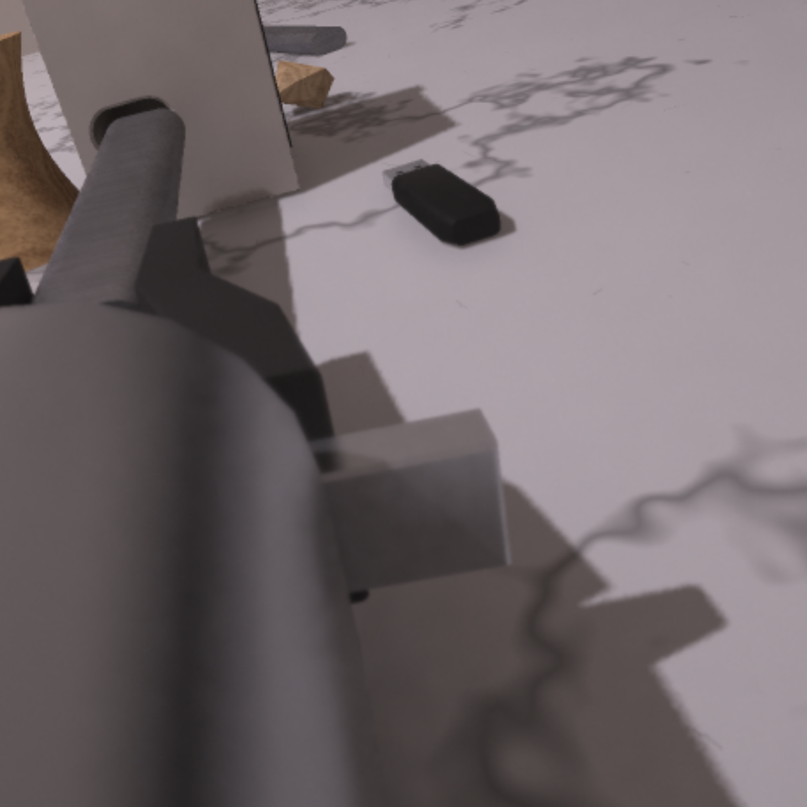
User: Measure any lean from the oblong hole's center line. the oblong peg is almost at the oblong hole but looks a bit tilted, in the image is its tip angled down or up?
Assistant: its tip is angled up.
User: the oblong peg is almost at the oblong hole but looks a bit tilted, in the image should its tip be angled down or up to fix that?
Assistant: its tip should be angled down.
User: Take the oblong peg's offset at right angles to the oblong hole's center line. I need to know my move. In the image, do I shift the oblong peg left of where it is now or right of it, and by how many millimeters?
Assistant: Left of it, 4.6 mm
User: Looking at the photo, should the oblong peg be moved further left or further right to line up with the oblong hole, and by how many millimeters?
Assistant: Further left, 4.6 mm
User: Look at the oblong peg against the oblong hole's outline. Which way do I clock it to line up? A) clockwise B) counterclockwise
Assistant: B
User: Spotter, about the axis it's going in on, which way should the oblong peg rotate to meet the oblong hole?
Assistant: Counterclockwise
